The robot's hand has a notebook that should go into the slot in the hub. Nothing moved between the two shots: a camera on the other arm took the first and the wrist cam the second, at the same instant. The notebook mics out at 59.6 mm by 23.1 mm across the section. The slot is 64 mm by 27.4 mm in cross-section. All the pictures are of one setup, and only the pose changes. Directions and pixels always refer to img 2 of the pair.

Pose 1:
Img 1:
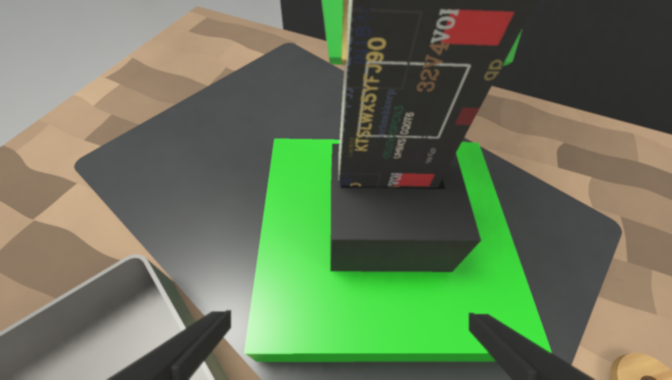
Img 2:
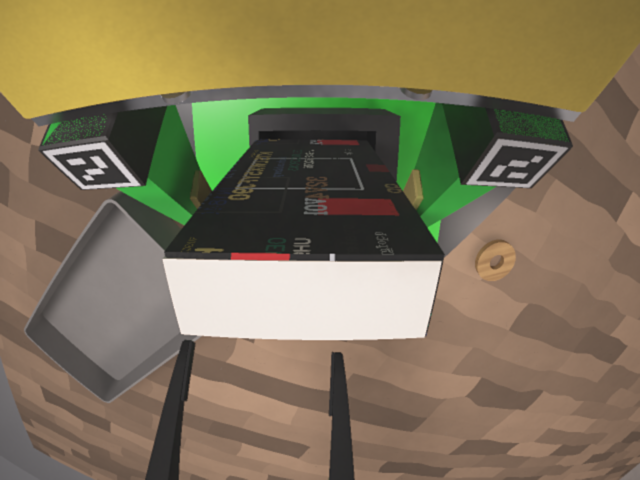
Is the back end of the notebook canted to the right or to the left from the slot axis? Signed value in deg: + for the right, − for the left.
0
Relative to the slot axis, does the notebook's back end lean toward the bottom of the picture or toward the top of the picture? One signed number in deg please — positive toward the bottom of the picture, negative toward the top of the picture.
1
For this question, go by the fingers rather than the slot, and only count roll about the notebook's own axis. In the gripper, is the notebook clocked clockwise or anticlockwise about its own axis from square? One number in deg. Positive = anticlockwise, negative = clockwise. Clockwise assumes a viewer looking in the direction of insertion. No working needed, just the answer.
-1
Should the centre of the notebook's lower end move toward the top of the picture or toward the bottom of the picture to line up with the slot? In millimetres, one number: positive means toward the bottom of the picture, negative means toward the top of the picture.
-2.4
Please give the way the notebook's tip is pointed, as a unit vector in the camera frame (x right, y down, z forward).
[0.00, -0.44, 0.90]

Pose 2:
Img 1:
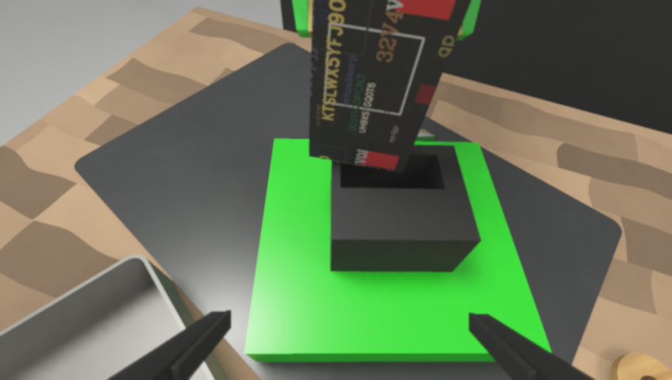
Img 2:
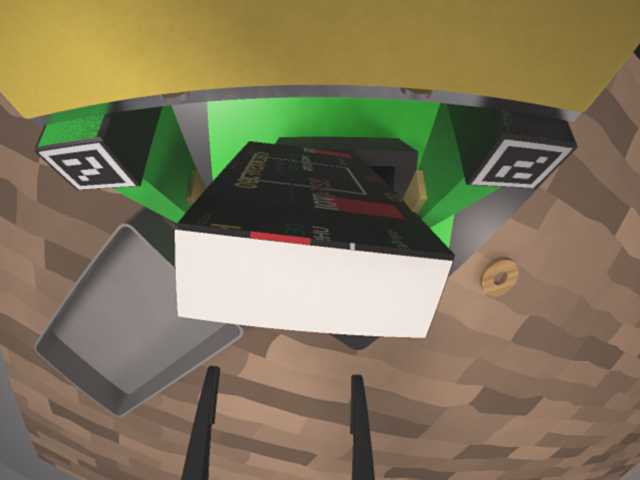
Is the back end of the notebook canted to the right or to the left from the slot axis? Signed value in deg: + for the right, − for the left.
3
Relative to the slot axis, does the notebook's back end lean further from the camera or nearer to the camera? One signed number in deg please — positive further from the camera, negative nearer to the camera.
-2
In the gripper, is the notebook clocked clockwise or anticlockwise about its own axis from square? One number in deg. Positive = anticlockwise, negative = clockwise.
-9
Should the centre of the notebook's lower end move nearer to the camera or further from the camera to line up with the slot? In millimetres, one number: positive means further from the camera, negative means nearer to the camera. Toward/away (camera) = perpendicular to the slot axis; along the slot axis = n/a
14.5
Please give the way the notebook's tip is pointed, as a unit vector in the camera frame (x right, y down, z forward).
[-0.07, -0.39, 0.92]

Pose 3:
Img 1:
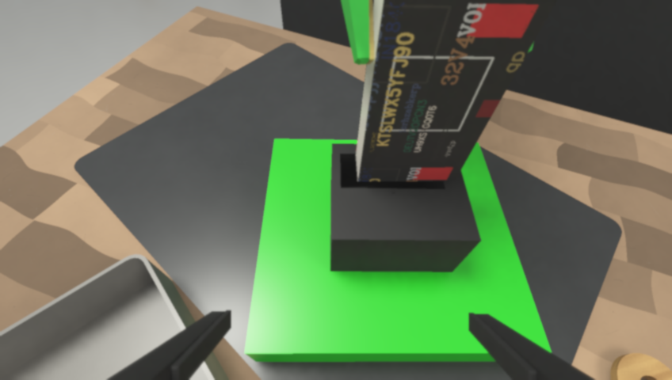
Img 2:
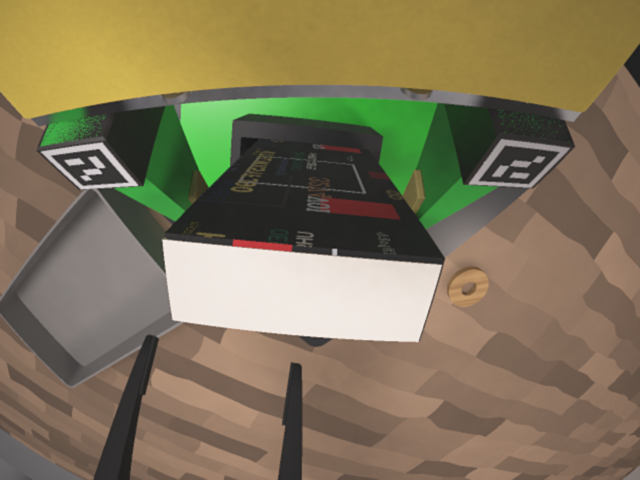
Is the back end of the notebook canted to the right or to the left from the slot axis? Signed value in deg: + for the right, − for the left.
0
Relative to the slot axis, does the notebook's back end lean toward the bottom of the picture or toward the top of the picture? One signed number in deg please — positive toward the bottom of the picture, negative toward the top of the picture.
0
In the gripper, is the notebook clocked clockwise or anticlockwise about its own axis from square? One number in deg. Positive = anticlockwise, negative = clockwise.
-6
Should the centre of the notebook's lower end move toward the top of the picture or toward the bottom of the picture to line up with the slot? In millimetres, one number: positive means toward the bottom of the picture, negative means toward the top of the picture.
1.4
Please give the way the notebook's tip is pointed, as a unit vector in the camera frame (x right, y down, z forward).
[0.00, -0.41, 0.91]

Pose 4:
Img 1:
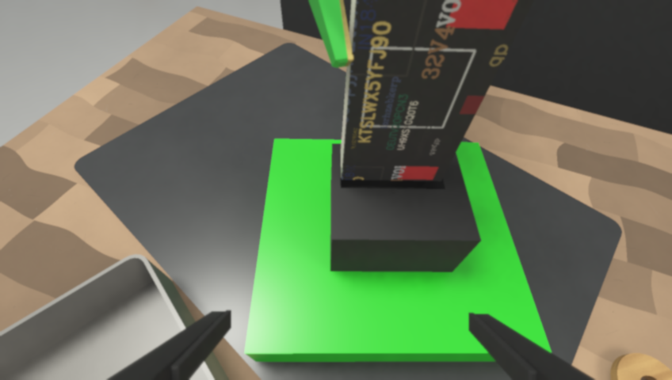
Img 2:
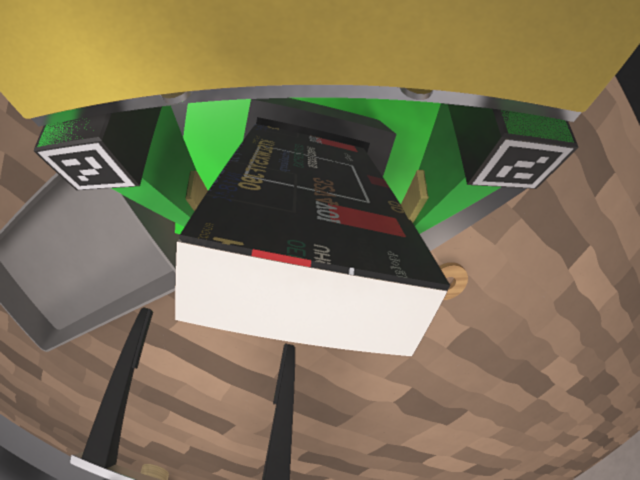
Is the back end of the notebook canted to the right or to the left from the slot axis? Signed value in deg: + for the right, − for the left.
0
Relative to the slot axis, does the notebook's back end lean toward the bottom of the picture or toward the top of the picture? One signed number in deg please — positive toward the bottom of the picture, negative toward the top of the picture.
0
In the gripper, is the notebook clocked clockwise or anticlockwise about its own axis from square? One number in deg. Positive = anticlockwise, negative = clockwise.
-14
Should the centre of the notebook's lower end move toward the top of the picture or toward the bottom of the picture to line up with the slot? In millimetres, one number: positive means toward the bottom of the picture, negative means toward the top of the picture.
-0.1
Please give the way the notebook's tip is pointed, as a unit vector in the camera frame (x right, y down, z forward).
[-0.04, -0.47, 0.88]

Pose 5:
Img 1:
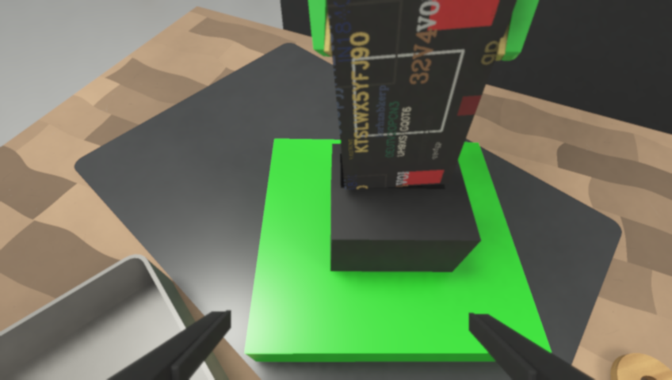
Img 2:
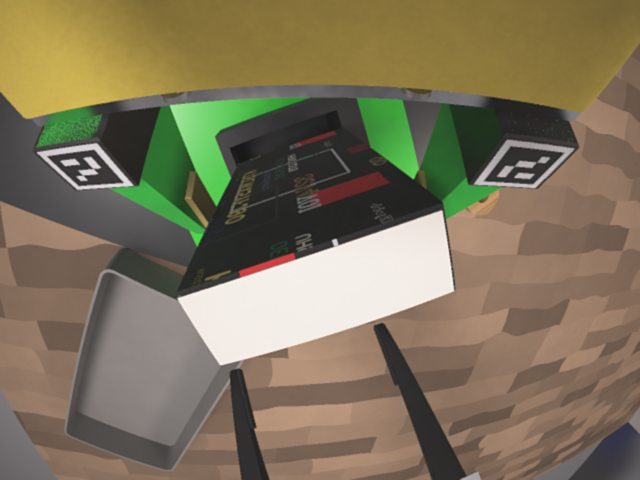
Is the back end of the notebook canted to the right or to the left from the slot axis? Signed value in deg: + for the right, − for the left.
-6
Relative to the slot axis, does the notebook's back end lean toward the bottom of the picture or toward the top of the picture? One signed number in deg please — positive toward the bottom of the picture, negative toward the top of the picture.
2
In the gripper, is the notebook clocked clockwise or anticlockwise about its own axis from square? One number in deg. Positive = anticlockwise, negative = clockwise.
18
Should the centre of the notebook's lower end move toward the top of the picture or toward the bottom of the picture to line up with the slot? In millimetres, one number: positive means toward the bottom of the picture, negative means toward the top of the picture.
-6.7
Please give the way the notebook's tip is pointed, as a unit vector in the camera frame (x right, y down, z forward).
[-0.10, -0.41, 0.91]
